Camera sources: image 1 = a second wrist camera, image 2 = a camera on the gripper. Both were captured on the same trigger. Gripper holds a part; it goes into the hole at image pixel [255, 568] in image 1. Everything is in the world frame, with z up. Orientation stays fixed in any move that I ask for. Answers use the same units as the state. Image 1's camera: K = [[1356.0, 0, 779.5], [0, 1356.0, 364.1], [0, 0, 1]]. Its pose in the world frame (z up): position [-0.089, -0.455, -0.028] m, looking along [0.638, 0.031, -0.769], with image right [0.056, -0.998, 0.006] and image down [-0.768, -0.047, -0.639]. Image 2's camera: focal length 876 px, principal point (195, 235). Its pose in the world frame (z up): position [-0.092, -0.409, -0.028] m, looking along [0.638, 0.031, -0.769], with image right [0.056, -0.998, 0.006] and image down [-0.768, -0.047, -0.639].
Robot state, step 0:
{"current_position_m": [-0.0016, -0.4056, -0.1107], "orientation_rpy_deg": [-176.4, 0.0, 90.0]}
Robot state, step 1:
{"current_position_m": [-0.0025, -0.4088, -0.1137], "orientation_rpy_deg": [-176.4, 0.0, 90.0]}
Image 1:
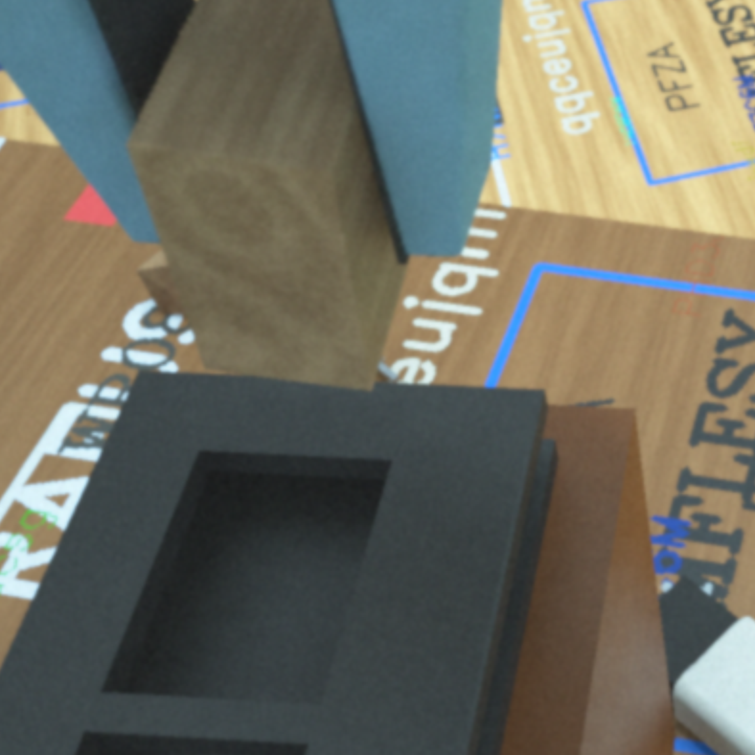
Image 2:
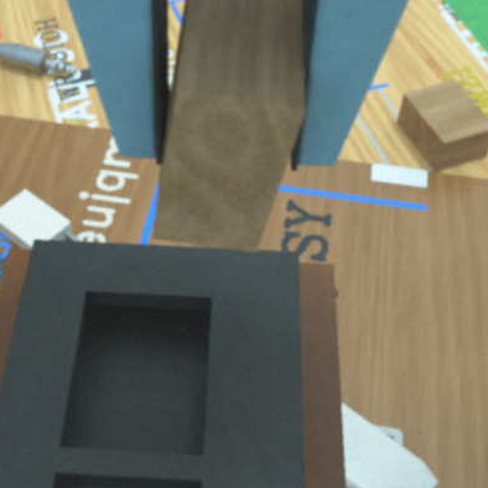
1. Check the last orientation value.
[-176.4, 0.0, 90.0]
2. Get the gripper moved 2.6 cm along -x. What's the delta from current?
[-0.0260, 0.0000, 0.0000]
